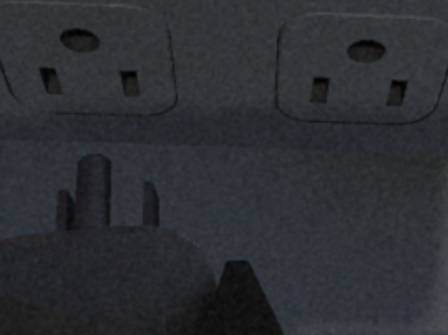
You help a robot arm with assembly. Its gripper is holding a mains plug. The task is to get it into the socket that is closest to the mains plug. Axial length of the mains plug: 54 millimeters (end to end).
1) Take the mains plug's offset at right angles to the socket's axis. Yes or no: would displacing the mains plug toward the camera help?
Yes
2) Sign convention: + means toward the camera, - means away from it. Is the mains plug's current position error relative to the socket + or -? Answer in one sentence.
The error is -.
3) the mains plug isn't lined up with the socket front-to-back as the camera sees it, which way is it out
back, away from the camera
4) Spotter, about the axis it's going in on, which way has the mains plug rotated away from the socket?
Counterclockwise
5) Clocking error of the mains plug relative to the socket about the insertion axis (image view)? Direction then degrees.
CCW 4 deg
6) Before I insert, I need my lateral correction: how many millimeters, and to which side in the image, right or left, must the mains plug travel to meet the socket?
6 mm, left
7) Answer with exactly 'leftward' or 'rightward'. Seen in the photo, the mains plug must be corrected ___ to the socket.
leftward
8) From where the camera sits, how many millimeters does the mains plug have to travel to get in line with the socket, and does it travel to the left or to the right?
6 mm, to the left
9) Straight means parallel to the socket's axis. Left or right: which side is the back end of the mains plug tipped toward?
Right
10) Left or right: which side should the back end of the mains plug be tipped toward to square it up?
Left
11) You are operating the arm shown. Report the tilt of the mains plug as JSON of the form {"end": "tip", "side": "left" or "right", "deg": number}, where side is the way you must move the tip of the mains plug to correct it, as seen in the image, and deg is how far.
{"end": "tip", "side": "right", "deg": 6}
